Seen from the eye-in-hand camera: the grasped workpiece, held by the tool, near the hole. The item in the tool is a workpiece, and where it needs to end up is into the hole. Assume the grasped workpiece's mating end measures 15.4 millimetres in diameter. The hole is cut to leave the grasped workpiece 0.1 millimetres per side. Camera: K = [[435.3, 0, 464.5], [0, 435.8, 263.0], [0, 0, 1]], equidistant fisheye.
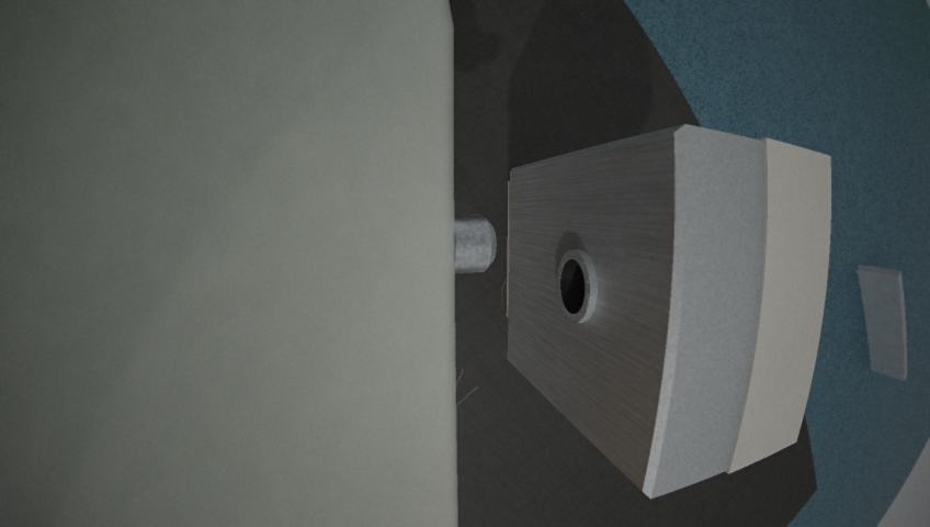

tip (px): (489, 243)
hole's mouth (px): (572, 286)
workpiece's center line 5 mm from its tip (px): (471, 243)
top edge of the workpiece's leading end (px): (488, 223)
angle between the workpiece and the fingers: 61.7°
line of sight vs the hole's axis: 63.0°
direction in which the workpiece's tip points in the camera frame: [0.95, -0.05, 0.30]
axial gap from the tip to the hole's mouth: 2.36 cm
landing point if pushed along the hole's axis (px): (567, 242)
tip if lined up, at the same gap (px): (492, 290)
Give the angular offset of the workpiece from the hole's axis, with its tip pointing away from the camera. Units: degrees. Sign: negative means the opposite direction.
4.5
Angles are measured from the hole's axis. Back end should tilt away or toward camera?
away
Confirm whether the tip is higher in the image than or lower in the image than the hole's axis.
higher
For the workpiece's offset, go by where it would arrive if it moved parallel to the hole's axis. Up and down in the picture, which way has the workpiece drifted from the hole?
Up
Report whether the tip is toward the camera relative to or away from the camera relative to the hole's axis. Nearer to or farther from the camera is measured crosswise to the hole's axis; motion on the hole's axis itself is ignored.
away
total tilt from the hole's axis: 4.7°
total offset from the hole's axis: 1.29 cm
